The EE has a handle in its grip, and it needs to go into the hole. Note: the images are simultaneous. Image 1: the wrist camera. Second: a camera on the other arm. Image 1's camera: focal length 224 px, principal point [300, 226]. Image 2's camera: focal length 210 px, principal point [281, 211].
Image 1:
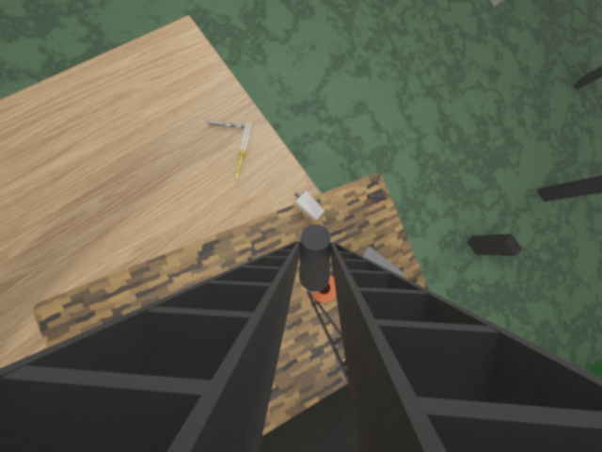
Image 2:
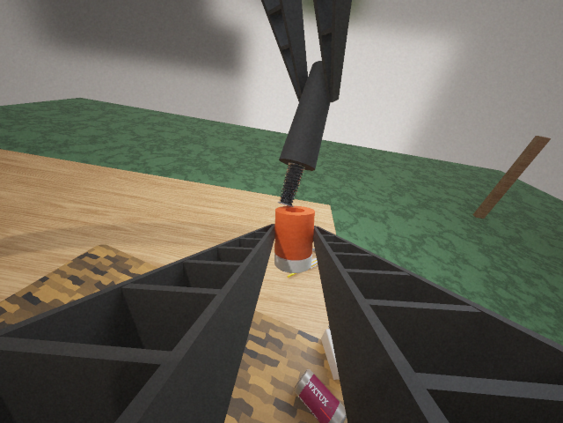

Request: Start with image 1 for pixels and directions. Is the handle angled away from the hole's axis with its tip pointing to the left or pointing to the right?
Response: Left

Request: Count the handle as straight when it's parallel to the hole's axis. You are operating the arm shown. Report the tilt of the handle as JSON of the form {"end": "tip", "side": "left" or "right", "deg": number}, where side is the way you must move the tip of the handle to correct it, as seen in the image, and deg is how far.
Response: {"end": "tip", "side": "right", "deg": 4}

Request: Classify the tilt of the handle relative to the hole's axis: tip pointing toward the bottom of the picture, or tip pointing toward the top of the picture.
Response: Down

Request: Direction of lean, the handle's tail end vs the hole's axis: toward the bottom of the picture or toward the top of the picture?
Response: Up

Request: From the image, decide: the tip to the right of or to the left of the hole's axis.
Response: Left

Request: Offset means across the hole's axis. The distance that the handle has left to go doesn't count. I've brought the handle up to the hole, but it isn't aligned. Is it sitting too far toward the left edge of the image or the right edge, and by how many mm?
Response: The left edge, 7 mm
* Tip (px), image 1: [314, 286]
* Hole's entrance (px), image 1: [323, 287]
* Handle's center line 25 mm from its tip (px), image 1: [314, 275]
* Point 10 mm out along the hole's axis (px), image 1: [323, 287]
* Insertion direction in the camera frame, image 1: [0.12, 0.26, 0.96]
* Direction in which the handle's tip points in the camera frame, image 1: [0.04, 0.54, 0.84]
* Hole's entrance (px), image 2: [295, 210]
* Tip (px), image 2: [285, 205]
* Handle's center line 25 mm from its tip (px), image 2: [297, 162]
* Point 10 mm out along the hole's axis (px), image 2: [295, 191]
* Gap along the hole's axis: 2 mm
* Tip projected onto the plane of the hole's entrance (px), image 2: [285, 207]
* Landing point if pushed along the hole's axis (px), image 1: [314, 287]

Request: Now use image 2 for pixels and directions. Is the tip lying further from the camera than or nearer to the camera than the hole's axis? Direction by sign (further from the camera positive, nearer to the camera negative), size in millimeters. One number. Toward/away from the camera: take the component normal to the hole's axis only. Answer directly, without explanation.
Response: 5

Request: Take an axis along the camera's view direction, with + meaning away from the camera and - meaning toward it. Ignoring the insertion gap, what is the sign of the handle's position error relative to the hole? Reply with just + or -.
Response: +
